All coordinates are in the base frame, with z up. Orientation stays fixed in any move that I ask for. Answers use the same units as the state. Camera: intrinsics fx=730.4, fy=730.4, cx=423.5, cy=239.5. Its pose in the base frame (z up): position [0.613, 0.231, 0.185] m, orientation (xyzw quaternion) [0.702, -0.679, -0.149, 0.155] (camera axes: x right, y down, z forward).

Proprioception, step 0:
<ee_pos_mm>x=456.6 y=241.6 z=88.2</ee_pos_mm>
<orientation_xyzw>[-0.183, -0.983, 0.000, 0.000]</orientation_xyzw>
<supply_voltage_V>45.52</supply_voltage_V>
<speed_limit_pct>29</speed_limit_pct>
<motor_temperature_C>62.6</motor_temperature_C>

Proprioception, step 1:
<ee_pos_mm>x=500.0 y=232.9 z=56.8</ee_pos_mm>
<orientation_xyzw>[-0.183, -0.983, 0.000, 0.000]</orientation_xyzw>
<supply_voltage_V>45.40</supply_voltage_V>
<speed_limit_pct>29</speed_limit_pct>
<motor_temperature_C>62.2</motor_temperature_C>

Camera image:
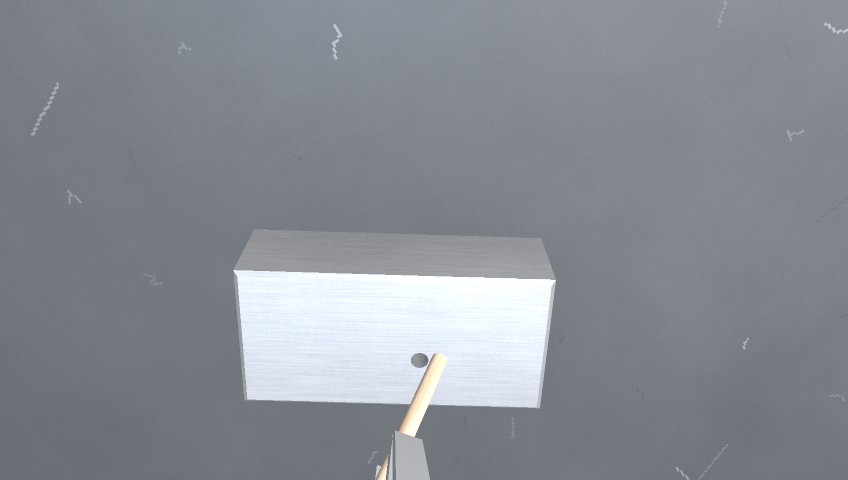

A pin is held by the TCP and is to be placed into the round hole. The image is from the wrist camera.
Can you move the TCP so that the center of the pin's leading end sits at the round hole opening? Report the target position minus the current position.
x=-2.3 y=5.1 z=-2.5
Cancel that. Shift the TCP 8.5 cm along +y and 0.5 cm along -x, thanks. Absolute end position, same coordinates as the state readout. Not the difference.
x=495.0 y=317.9 z=56.8
